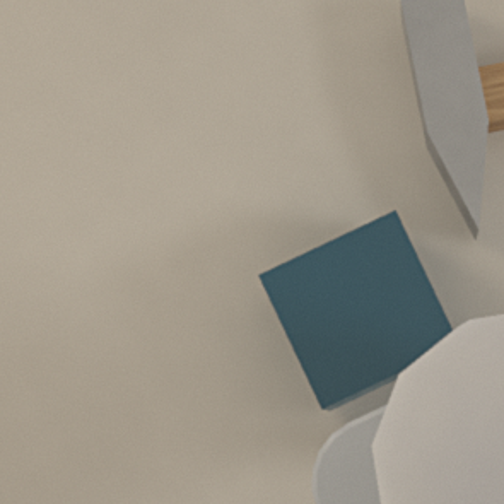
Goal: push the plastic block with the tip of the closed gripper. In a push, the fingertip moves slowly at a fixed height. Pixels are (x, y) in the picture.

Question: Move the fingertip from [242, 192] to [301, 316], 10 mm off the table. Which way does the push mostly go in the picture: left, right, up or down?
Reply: down

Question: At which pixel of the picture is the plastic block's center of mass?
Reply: [361, 315]

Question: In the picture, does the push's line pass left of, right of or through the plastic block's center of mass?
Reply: Left of it

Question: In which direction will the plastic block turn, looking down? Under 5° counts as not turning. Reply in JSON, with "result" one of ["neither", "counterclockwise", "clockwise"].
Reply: {"result": "counterclockwise"}
